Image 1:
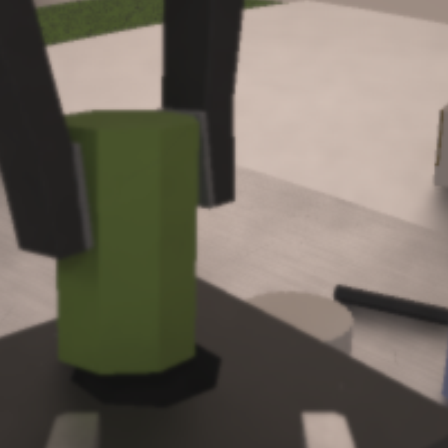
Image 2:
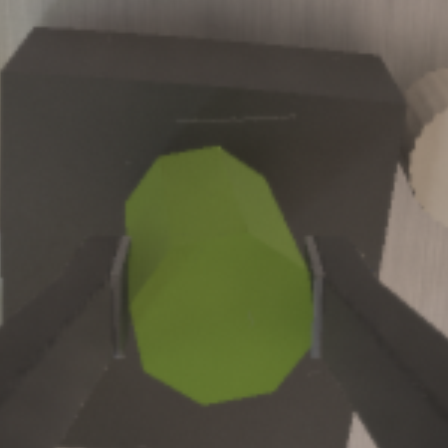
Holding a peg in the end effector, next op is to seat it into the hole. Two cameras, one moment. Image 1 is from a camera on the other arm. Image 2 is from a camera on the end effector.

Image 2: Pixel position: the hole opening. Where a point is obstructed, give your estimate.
(203, 239)

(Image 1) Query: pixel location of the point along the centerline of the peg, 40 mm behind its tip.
(124, 154)

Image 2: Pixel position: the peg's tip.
(199, 217)

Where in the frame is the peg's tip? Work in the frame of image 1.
(125, 348)

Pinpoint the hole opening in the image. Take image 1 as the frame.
(147, 368)

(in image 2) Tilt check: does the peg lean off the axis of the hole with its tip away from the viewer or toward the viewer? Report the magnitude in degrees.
away, 4.7°

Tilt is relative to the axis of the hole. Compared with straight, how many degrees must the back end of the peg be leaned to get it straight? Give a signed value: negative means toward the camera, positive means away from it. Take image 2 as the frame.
+4.7°

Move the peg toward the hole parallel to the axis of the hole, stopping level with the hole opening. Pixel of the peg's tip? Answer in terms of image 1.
(125, 359)

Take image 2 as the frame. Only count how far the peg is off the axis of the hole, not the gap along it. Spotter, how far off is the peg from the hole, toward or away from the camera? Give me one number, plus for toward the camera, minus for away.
+5.9 mm

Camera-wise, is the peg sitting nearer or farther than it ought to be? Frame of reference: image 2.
nearer

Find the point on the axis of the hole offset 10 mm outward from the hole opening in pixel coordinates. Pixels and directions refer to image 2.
(202, 261)

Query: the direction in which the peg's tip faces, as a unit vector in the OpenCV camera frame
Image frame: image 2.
[-0.11, -0.36, 0.93]

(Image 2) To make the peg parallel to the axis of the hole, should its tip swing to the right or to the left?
right

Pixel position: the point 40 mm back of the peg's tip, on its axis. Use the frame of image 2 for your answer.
(220, 303)

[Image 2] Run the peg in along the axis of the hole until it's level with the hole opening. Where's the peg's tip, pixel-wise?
(199, 212)

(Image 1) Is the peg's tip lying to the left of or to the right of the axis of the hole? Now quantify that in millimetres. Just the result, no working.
left, 4.3 mm
